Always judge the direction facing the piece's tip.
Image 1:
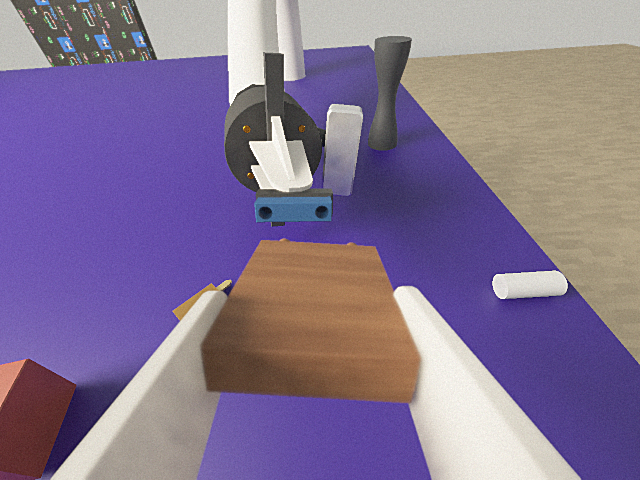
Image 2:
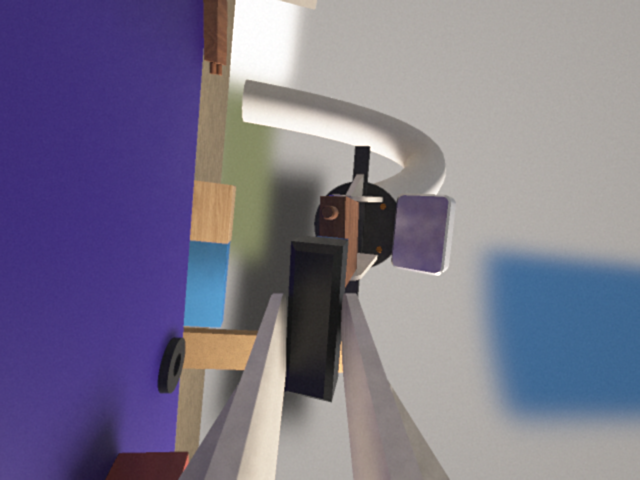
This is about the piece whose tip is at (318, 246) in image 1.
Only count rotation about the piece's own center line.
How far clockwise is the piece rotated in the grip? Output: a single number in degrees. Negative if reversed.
-3
